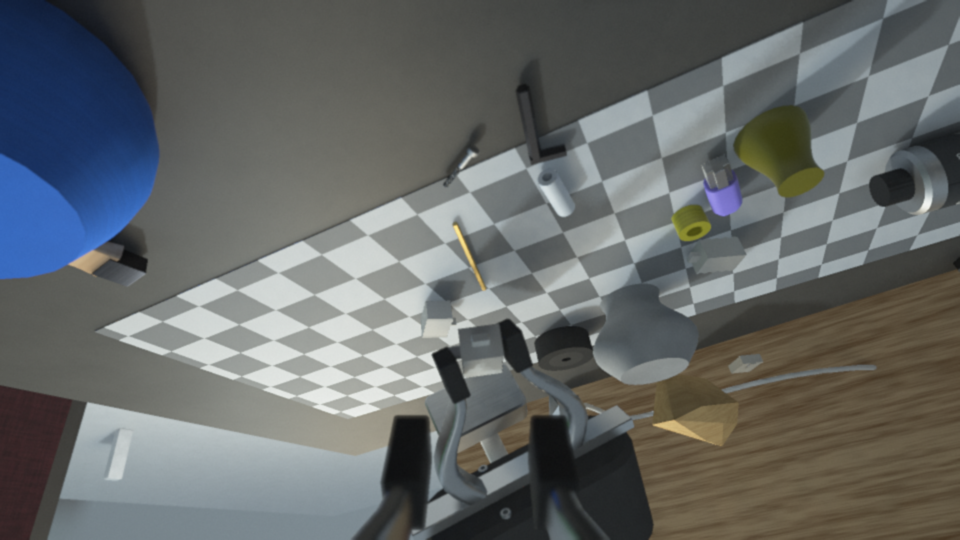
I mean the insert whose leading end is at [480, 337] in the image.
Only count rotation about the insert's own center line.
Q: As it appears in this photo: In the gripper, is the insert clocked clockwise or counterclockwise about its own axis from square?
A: clockwise

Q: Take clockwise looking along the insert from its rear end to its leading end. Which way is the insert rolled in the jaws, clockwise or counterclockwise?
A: counterclockwise

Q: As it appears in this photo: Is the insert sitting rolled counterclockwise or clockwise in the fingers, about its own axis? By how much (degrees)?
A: clockwise, 18 degrees

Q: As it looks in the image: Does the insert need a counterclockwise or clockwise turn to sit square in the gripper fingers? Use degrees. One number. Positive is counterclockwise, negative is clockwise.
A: 18
